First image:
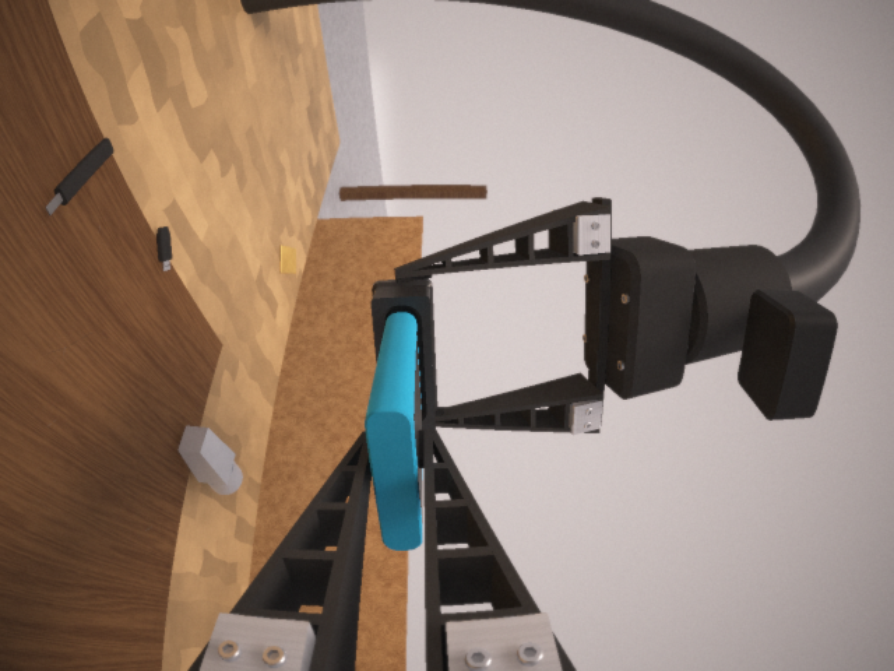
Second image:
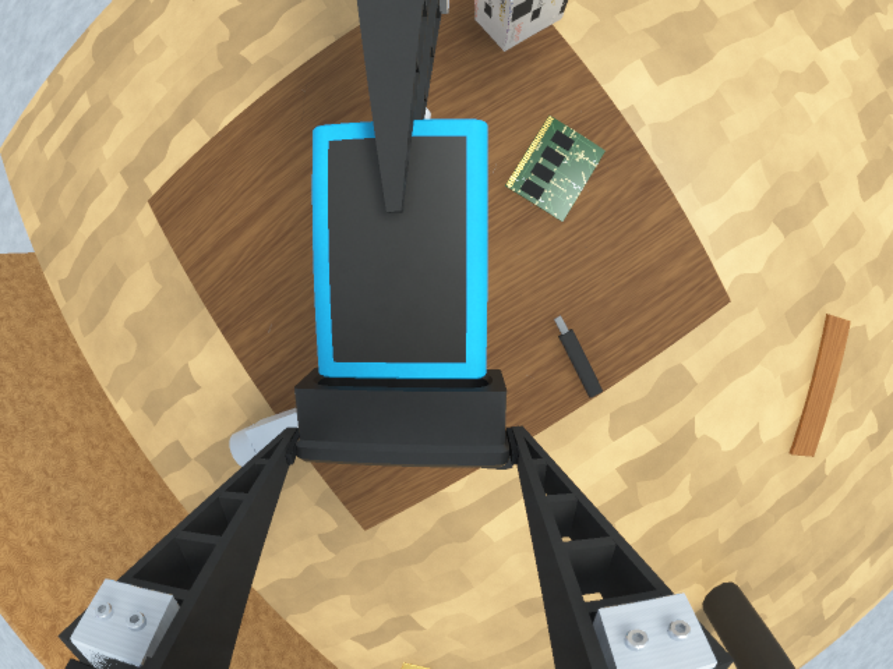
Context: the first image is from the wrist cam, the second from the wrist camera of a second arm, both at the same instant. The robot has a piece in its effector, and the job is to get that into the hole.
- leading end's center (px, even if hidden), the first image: [404, 371]
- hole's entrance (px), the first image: [404, 369]
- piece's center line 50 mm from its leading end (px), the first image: [399, 440]
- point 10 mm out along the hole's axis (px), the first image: [403, 380]
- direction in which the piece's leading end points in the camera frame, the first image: [-0.05, -0.36, 0.93]
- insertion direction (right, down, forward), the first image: [-0.05, -0.36, 0.93]
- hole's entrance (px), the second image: [401, 378]
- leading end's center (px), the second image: [401, 373]
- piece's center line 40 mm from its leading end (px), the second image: [399, 239]
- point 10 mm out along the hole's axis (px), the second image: [400, 346]
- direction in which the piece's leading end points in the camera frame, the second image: [0.00, 0.98, 0.20]
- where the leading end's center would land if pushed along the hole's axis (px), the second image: [401, 378]
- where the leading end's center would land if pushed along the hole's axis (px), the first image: [404, 369]
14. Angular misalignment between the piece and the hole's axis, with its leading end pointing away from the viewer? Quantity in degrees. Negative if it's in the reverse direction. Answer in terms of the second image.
0
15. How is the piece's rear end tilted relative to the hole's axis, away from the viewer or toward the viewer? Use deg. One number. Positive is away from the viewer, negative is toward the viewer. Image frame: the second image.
0
